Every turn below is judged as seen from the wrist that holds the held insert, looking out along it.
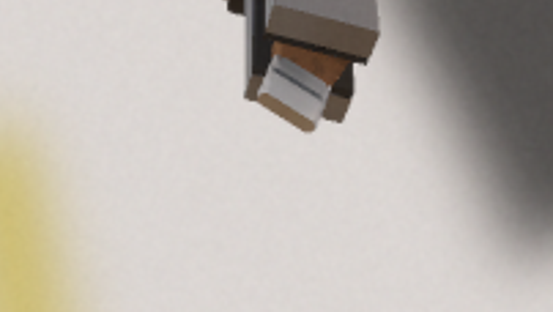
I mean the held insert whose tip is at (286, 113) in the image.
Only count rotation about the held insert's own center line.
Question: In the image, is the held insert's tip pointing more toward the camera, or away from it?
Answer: Toward
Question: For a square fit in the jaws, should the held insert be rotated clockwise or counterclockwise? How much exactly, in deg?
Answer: 11 degrees clockwise
